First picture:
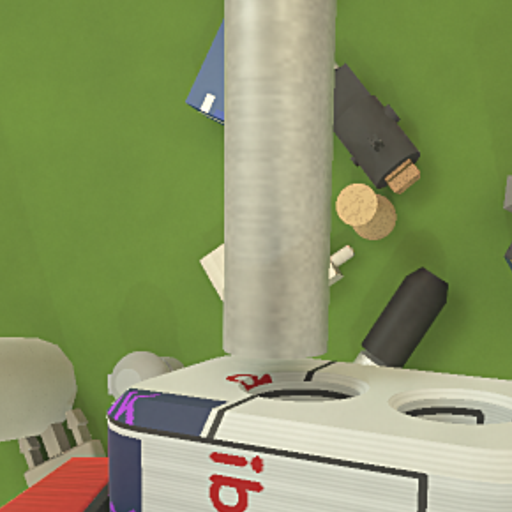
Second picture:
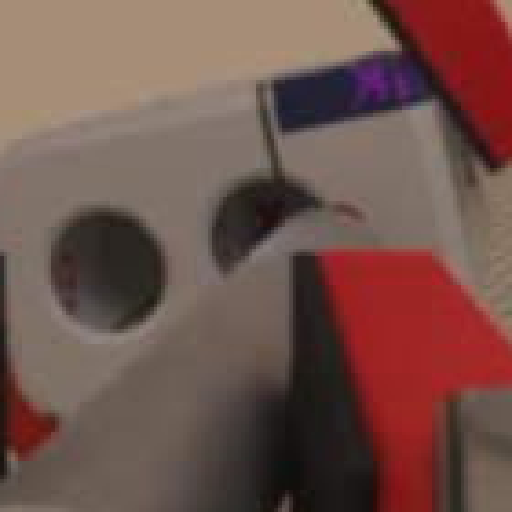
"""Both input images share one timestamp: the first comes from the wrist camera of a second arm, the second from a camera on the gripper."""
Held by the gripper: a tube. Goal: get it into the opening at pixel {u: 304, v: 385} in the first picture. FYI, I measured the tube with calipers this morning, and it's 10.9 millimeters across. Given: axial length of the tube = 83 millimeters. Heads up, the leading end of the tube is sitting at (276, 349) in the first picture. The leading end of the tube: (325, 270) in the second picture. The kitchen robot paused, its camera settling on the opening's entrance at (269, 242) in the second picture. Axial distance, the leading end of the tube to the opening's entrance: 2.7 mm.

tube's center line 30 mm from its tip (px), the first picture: (280, 50)
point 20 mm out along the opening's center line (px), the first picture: (308, 180)
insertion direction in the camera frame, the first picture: [-0.03, 0.99, 0.16]
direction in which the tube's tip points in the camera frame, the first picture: [-0.03, 0.99, 0.16]
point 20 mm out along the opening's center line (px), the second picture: (228, 281)
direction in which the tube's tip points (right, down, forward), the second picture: [0.28, 0.00, 0.96]
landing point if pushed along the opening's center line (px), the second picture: (329, 265)
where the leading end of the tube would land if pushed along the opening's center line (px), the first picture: (275, 374)
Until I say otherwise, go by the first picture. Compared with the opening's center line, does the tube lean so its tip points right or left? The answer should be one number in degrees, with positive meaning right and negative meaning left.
0.0
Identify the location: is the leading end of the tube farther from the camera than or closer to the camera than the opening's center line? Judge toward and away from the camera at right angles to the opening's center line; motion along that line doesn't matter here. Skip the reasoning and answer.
farther
